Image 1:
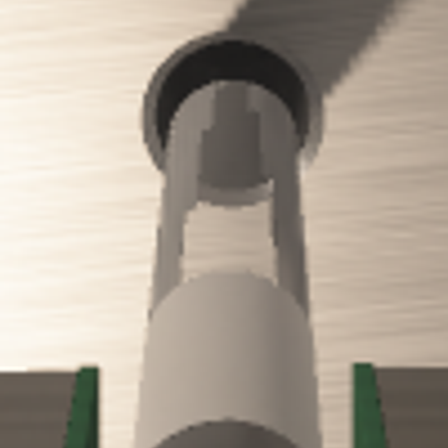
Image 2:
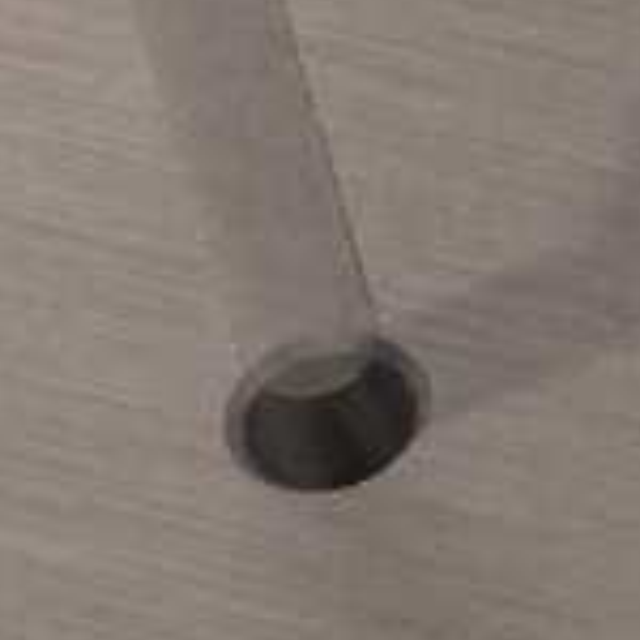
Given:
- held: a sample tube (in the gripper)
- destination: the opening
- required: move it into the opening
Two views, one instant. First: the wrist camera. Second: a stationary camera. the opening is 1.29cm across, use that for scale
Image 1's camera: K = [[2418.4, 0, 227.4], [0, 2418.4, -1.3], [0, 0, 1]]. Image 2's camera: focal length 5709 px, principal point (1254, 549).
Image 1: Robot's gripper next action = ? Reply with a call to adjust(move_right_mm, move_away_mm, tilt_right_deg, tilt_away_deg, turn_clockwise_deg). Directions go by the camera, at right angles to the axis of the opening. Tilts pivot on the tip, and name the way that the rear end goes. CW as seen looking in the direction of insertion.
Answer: adjust(0.0, 0.3, 0, 0, 0)
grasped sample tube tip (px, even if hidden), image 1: (232, 139)
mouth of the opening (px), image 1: (232, 119)
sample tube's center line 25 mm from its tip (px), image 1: (231, 239)
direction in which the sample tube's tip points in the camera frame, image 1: [0.01, -0.22, 0.98]
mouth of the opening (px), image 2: (327, 411)
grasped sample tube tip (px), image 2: (310, 346)
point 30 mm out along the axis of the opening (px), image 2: (244, 134)
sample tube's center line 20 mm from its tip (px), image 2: (253, 159)
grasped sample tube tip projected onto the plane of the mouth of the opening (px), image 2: (329, 408)
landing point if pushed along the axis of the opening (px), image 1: (232, 115)
